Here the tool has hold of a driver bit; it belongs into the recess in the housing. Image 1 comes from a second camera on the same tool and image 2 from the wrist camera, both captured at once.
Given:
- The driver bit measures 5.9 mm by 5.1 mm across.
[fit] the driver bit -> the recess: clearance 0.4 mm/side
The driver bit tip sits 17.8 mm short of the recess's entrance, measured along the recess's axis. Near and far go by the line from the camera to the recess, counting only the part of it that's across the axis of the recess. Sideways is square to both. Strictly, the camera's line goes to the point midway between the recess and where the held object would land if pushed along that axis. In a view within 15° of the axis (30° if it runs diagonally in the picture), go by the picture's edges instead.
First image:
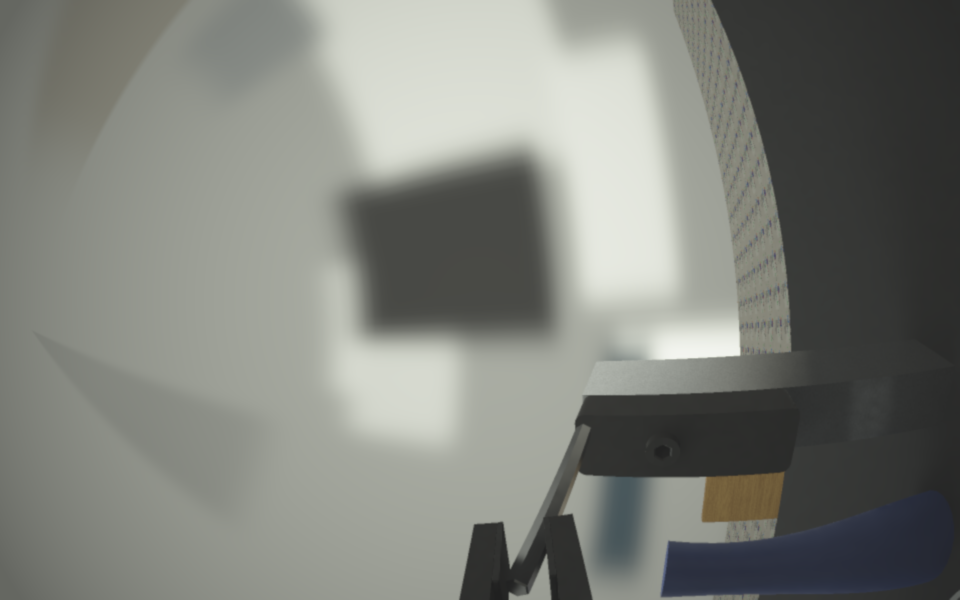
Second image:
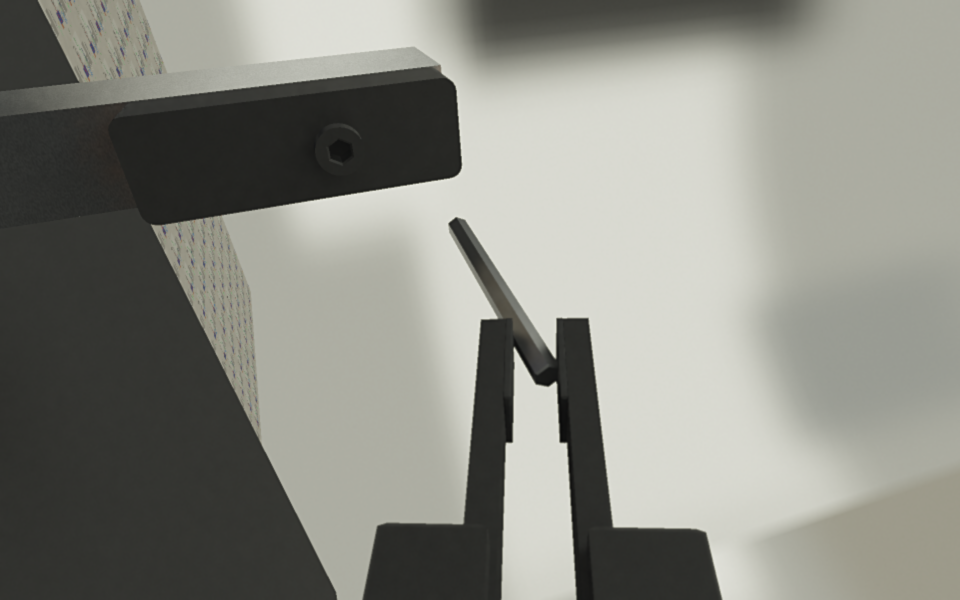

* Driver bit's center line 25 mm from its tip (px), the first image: (567, 472)
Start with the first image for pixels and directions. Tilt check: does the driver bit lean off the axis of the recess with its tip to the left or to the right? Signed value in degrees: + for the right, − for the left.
-1
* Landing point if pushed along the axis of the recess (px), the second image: (441, 203)
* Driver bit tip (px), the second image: (456, 225)
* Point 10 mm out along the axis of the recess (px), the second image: (344, 162)
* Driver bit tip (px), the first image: (583, 431)
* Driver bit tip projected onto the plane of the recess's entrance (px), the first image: (592, 407)
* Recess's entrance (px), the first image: (662, 452)
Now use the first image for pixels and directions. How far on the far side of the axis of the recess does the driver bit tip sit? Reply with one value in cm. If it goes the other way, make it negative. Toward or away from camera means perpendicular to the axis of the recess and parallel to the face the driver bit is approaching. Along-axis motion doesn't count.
-1.6
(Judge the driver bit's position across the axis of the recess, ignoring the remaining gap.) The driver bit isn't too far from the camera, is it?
No, it isn't.
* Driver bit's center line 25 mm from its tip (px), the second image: (481, 266)
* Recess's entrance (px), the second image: (340, 151)
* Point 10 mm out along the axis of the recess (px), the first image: (662, 467)
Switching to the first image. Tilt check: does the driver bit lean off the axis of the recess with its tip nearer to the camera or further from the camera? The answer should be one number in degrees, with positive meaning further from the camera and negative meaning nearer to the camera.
+1
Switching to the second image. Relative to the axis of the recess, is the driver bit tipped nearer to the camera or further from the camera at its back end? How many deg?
1° further
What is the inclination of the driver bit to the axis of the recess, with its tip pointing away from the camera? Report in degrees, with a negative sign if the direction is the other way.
-1
